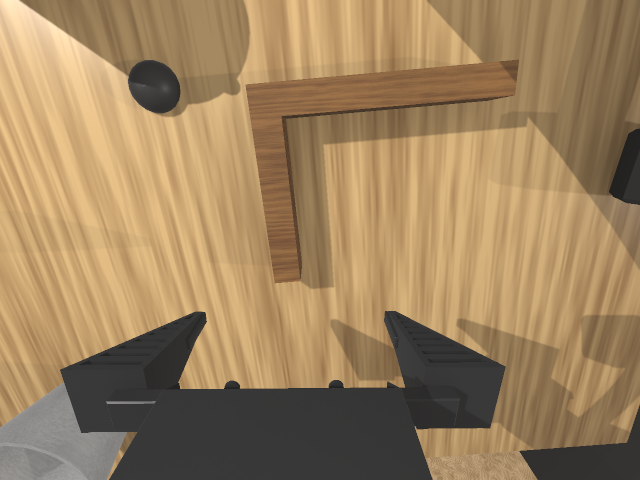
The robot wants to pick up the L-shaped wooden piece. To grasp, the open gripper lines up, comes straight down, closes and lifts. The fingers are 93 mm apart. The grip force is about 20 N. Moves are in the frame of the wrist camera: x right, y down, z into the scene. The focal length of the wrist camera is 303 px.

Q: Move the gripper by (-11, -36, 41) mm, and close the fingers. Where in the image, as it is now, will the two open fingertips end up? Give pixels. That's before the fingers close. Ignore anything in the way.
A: (213, 245) and (354, 245)

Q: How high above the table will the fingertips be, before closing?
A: 33 mm

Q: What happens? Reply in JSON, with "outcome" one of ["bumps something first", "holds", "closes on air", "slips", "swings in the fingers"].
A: {"outcome": "closes on air"}

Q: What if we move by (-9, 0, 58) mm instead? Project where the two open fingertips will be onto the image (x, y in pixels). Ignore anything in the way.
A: (224, 295) and (354, 295)

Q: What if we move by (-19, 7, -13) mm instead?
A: (157, 338) and (350, 337)
